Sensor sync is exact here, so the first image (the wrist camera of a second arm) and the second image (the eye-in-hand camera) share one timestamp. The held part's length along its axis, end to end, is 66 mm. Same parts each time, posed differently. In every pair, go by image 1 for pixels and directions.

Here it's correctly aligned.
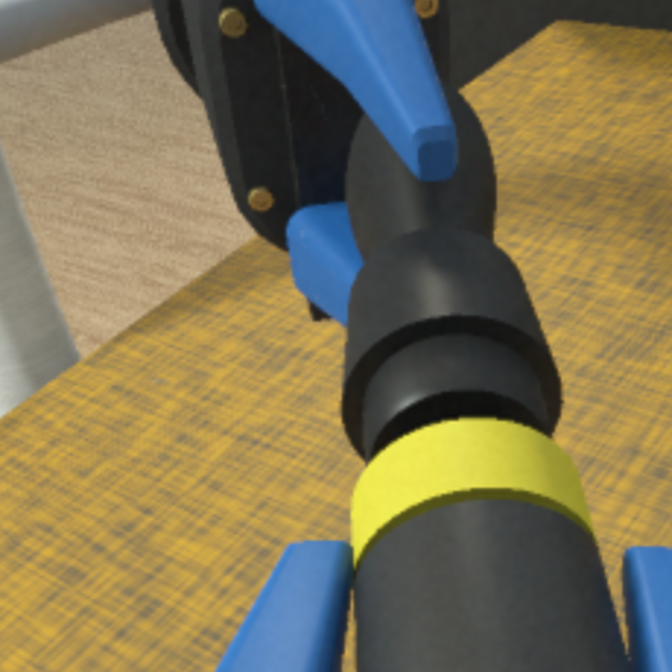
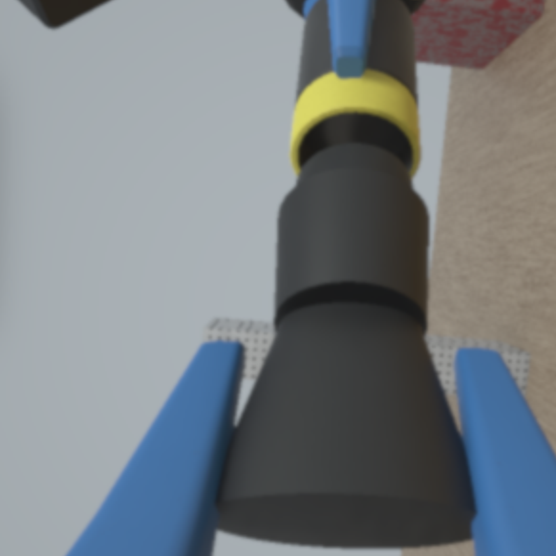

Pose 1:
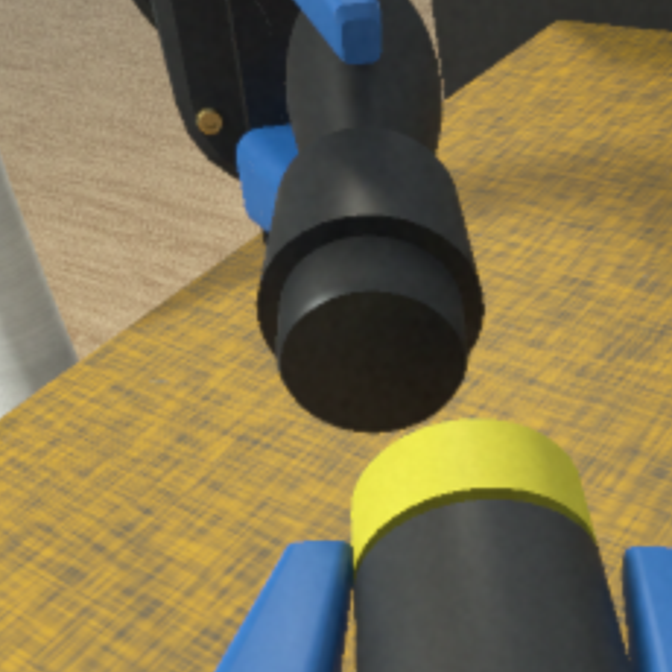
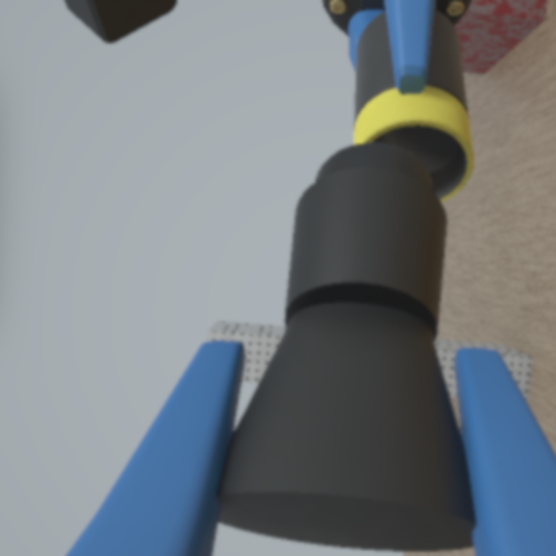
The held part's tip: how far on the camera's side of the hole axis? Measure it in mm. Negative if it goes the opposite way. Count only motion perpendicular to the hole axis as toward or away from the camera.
9.5
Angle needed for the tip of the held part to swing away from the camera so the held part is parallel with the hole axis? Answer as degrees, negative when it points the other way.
-4
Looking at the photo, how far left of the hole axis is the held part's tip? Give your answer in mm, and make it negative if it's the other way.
9.3
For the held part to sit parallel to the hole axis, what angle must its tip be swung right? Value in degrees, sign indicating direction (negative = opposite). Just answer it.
1
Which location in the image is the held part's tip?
(373, 367)
